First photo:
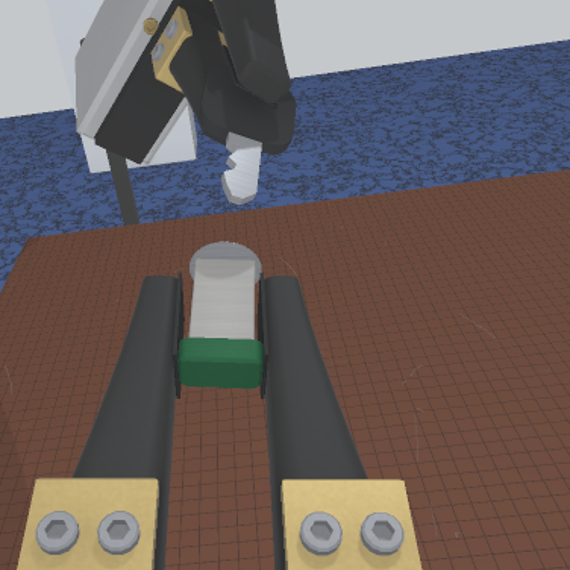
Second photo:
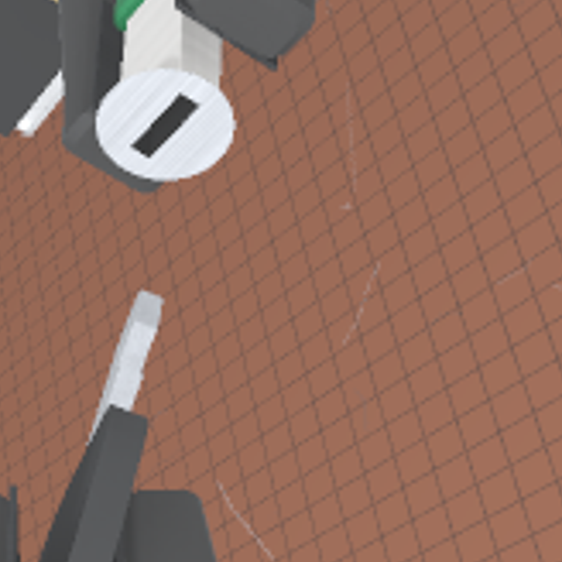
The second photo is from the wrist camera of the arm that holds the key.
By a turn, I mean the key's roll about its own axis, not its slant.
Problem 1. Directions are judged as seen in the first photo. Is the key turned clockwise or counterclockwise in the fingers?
counterclockwise
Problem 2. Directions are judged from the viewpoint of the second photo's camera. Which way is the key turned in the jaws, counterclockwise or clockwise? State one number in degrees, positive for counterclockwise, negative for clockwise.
-16
